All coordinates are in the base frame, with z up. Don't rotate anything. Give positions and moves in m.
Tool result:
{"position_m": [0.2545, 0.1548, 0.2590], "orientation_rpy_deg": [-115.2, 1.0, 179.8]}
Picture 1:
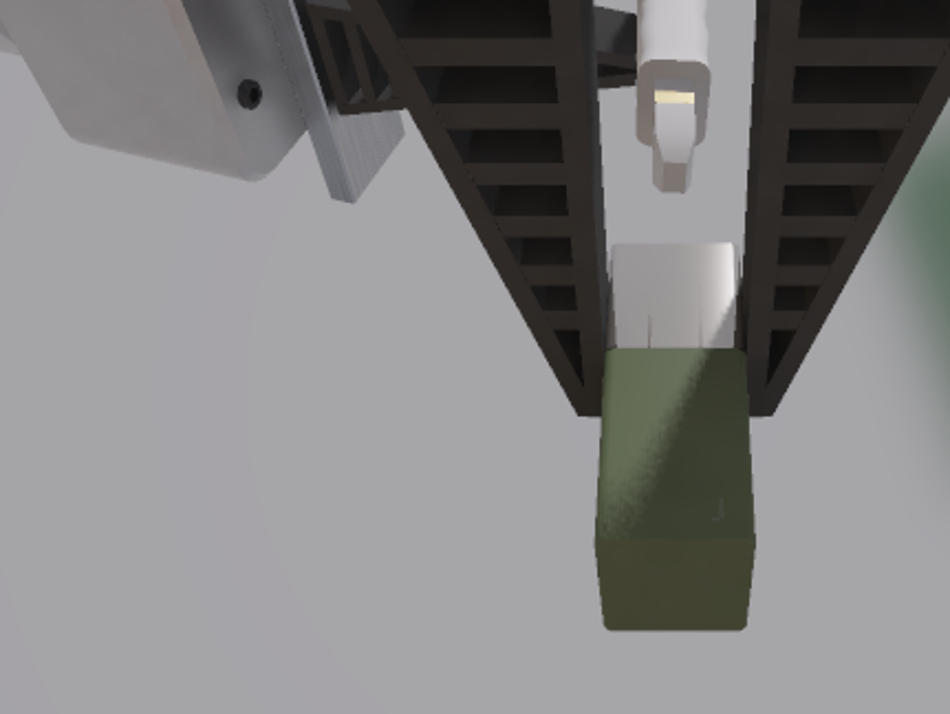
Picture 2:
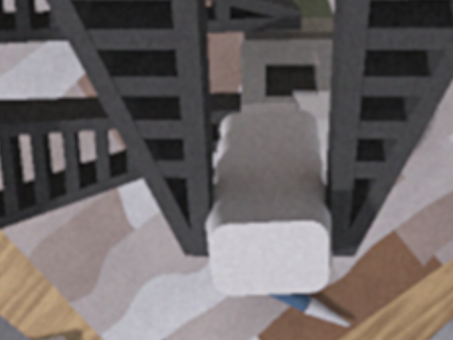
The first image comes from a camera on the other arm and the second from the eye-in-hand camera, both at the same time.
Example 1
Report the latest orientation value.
[-115.2, 1.0, 179.8]
